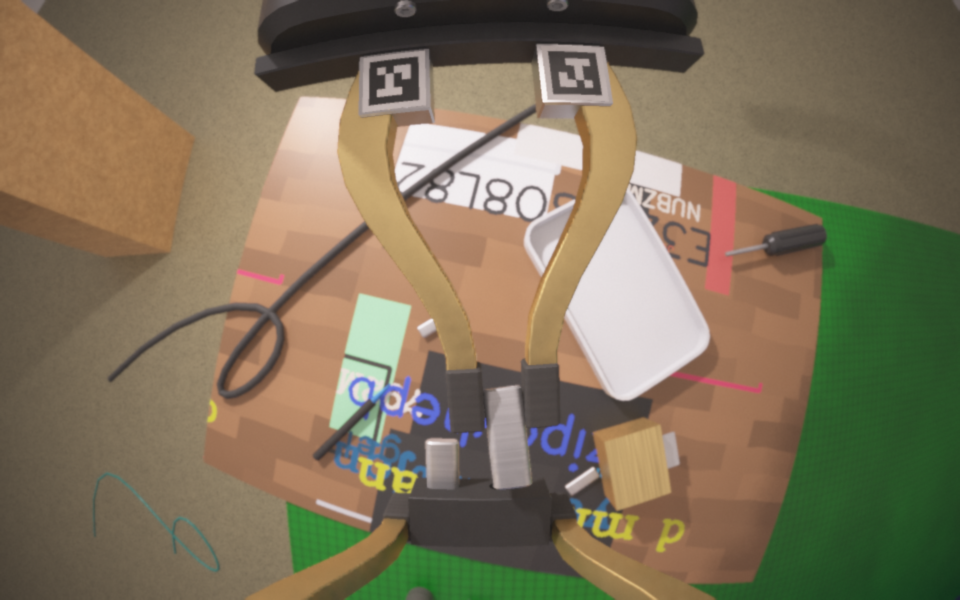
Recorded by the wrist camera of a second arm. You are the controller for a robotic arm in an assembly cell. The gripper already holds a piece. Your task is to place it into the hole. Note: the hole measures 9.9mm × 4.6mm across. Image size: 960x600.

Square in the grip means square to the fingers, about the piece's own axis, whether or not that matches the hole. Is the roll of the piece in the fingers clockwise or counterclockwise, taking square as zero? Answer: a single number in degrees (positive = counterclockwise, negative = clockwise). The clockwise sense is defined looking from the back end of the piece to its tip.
-2

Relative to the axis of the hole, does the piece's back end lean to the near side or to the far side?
Far side

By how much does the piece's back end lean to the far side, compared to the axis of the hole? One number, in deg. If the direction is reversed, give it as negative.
7

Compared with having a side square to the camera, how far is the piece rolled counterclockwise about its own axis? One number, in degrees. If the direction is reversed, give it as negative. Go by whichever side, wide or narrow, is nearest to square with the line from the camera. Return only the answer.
0

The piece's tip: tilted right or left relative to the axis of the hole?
Right

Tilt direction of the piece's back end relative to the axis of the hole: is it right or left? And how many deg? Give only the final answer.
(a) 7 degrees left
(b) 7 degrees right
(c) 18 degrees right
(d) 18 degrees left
a

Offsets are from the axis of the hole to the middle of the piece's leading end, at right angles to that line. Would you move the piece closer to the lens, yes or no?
No

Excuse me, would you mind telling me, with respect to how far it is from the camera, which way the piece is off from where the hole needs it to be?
Too near the camera

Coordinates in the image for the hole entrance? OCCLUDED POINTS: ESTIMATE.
(505, 486)

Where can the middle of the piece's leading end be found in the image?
(513, 486)

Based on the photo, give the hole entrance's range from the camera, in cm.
12.3 cm

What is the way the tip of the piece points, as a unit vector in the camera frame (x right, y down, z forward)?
[0.12, 0.98, -0.15]

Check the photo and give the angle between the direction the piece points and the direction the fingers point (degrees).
13

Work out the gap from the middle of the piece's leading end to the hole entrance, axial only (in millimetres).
8

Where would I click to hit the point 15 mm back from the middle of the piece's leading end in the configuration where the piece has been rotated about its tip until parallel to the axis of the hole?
(514, 429)

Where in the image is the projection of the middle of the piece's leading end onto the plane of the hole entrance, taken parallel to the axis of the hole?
(512, 515)
